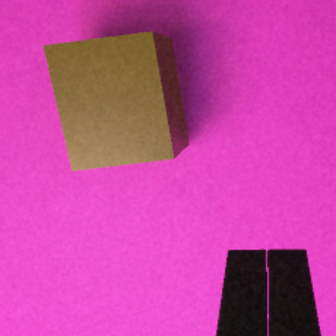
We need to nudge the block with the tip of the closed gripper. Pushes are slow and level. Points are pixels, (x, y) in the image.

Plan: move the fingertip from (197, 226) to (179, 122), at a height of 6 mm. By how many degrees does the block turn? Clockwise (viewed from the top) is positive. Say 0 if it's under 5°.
-16

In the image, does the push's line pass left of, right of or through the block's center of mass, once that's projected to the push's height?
Right of it

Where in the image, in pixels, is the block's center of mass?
(125, 101)

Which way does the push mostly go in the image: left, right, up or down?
up
